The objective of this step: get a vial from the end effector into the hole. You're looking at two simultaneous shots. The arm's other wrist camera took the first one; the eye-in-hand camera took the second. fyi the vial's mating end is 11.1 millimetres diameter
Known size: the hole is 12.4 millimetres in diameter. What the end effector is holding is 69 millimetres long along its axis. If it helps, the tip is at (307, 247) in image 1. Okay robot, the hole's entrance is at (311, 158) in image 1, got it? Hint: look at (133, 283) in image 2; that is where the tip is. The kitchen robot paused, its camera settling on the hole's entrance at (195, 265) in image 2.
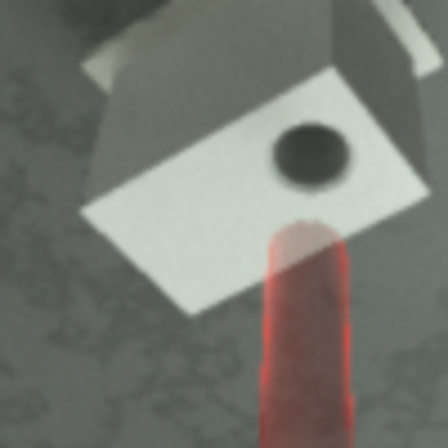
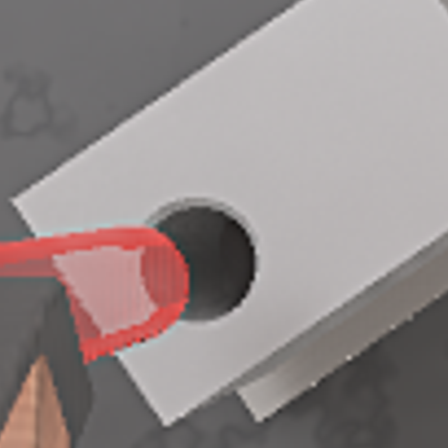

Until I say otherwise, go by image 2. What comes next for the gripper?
It's lined up and straight, so push it straight in.
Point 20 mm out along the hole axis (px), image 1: (310, 240)
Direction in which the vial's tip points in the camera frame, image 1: [-0.05, -0.65, 0.76]
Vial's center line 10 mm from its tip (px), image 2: (96, 292)
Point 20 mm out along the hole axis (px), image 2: (134, 280)
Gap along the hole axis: 21.7 mm
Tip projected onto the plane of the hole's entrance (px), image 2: (200, 266)
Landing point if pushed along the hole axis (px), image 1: (308, 157)
